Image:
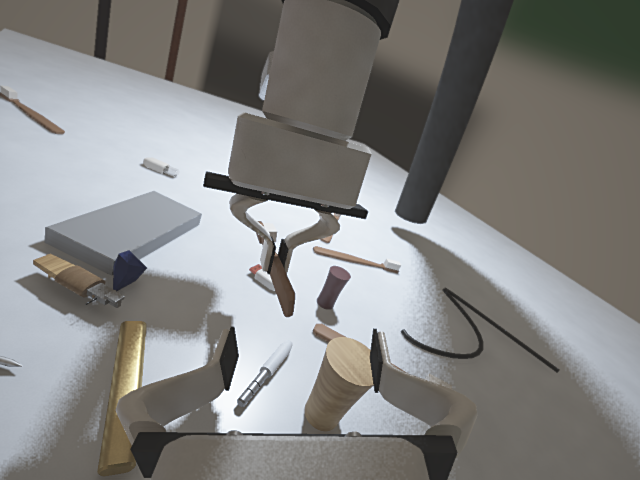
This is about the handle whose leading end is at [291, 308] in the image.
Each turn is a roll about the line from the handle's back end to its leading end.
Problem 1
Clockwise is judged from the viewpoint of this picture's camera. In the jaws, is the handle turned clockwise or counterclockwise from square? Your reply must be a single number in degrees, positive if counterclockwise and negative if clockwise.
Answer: 7
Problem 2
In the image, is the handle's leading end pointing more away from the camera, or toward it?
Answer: Toward
